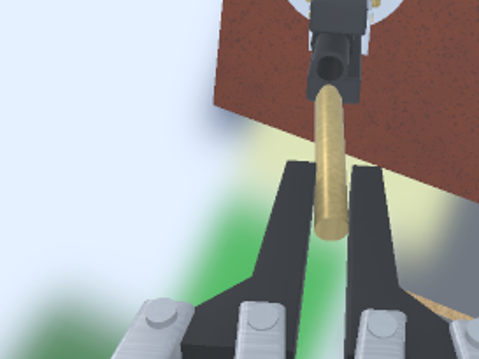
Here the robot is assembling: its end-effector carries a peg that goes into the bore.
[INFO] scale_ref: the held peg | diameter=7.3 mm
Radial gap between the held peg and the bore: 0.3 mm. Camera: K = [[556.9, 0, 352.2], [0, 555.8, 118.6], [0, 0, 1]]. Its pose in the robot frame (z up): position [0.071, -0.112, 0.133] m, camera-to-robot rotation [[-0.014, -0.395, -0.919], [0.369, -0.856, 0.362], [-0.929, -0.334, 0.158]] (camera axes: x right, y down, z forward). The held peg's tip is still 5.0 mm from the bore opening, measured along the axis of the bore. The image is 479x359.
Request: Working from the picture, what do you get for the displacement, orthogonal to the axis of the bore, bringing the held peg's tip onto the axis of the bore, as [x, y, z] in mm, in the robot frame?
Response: [3.9, 2.7, 0.8]

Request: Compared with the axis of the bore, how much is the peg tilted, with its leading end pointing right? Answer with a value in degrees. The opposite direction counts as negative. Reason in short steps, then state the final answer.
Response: Leading end at (328,91)
50 mm back along its center line: (331,228)
If it were straight, that would be at (315,207)
The difference has a component of 18.9 px right
At about 4.86 px/mm, that's 18.9 / 4.86 = 3.9 mm
Its rear end leans asin(3.9 / 50) = 4° that way, so its leading end points left
Answer: -4

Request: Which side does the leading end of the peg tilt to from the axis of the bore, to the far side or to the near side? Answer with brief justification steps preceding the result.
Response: Leading end at (328,91)
50 mm back along its center line: (331,228)
If it were straight, that would be at (315,207)
The difference has a component of 21.3 px to the far side
At about 3.72 px/mm, that's 21.3 / 3.72 = 5.7 mm
Its rear end leans asin(5.7 / 50) = 7° that way, so its leading end points to the near side
Answer: near side

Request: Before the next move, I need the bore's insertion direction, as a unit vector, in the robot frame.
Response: [-0.59, 0.75, 0.29]

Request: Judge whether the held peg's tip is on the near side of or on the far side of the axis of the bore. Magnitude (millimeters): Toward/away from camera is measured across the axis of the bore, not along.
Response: far side, 4.8 mm

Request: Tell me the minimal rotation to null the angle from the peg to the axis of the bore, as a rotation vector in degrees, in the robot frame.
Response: [-3, -5, 6]

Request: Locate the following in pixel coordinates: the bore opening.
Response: (329,68)

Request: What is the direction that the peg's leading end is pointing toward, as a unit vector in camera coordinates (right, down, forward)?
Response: [-0.05, -0.61, 0.79]

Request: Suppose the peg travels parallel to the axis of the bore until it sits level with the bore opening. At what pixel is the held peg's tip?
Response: (329,83)
